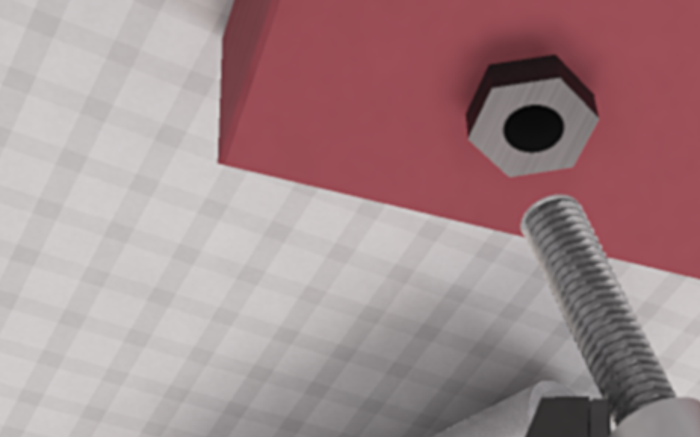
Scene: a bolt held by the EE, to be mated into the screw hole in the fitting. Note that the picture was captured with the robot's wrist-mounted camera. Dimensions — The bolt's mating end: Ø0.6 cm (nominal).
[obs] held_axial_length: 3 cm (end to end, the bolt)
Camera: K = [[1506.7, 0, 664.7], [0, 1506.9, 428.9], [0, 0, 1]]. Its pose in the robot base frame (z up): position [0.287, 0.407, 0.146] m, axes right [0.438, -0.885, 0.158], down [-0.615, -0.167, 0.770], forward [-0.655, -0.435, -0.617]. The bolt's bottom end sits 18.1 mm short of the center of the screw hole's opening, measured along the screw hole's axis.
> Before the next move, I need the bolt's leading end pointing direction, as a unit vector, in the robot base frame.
[-0.01, 0.26, -0.97]

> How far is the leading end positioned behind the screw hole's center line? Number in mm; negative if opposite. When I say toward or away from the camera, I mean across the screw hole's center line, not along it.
-4.7

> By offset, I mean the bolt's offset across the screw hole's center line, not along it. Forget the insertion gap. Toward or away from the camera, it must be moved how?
Away from the camera

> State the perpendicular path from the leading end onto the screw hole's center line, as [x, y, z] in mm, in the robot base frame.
[-4.2, -2.2, 0.0]

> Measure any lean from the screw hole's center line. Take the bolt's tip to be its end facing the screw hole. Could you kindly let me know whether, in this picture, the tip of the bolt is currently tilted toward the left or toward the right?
The tip is tilted toward the left.

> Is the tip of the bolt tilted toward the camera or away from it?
toward

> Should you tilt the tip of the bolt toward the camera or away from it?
away

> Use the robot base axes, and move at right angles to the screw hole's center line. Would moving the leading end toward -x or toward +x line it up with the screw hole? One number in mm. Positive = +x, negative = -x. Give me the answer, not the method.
-4.2

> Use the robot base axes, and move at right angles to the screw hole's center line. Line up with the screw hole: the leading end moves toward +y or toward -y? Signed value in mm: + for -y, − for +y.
2.2

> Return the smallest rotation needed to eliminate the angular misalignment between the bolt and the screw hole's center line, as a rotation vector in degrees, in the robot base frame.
[-15, -1, 0]
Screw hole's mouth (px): [533, 129]
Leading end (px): [549, 215]
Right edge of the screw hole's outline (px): [564, 124]
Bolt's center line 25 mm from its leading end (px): [654, 427]
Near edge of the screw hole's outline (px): [529, 104]
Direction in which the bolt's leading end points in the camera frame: [-0.39, -0.78, 0.49]
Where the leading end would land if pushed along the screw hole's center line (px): [529, 91]
